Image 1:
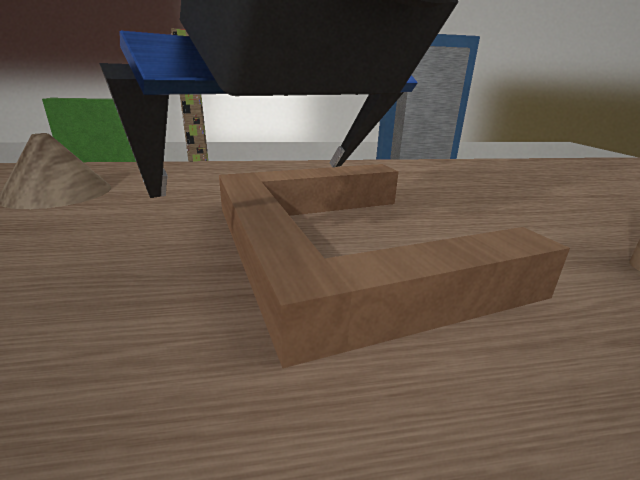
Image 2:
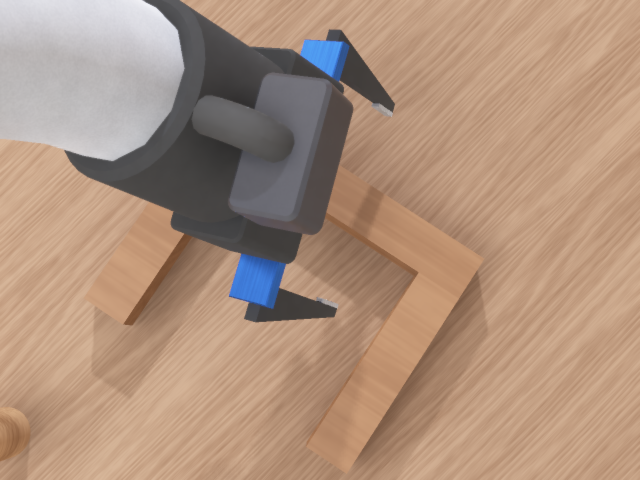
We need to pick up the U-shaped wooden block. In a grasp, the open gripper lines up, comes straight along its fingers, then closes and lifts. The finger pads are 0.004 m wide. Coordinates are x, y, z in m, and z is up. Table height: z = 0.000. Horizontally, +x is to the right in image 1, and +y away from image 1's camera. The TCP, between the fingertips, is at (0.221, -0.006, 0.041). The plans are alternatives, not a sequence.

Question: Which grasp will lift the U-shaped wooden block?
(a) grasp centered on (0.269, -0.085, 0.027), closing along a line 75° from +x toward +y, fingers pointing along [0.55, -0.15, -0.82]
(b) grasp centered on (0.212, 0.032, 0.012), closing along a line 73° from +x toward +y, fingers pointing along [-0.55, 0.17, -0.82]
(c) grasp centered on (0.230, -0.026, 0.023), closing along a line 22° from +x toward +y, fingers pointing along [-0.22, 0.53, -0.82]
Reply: (c)

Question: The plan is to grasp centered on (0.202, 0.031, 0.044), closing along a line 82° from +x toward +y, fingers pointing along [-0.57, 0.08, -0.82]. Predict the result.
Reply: The fingers miss it, and close on air.

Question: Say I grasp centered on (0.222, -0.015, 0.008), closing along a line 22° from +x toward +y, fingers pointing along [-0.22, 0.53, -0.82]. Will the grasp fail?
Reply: No

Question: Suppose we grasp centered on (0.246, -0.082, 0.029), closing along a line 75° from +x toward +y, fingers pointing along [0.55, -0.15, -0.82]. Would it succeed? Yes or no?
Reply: No

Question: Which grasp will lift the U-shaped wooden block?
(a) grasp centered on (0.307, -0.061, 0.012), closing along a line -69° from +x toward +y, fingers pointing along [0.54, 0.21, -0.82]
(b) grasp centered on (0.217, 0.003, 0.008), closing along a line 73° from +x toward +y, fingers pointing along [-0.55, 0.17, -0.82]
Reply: (a)

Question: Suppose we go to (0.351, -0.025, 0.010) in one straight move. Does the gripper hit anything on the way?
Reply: Yes
